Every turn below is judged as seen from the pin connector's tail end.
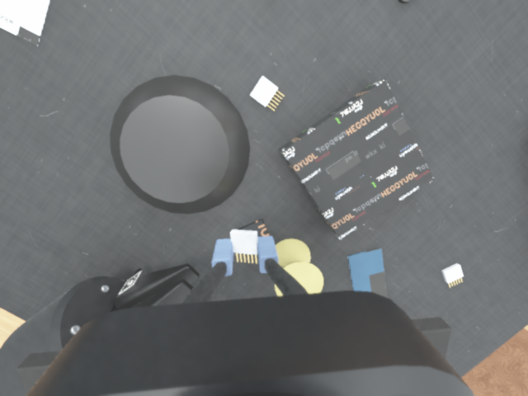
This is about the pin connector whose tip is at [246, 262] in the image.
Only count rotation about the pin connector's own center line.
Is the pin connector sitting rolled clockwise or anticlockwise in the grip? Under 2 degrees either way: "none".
clockwise
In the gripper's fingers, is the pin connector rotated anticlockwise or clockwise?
clockwise
